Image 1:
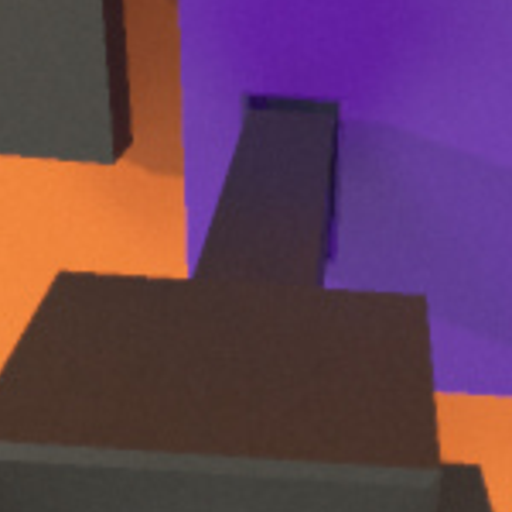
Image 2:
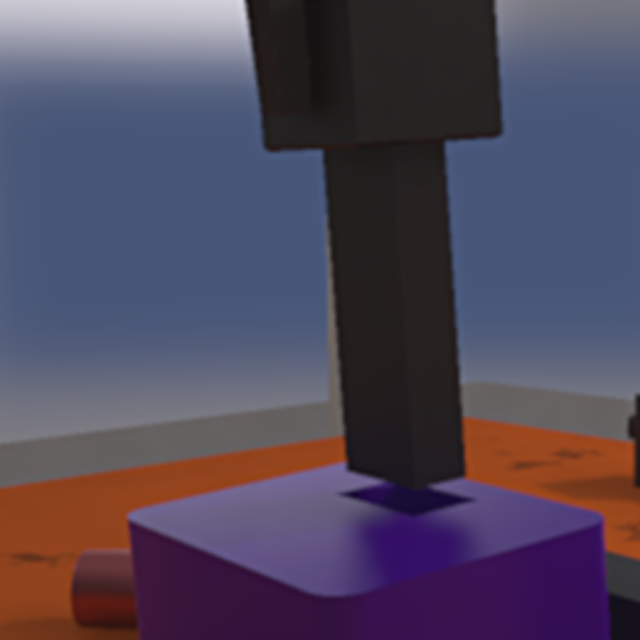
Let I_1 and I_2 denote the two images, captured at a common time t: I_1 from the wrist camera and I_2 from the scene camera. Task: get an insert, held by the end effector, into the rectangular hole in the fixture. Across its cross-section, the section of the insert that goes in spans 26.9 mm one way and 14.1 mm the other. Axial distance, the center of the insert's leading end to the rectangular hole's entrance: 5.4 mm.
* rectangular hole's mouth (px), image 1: (290, 183)
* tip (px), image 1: (288, 190)
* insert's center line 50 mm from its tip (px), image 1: (262, 330)
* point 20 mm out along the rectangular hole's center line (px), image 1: (282, 228)
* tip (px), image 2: (405, 474)
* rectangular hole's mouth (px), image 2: (405, 496)
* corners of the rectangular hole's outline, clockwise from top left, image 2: (341, 493), (397, 480), (471, 500), (414, 515)
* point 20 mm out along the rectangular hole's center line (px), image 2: (399, 410)
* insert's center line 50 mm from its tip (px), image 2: (389, 253)
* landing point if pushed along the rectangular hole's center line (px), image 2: (407, 497)
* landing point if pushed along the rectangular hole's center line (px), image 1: (291, 179)
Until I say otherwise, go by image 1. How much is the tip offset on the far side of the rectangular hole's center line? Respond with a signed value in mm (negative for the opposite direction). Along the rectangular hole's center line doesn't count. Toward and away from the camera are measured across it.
-0.6
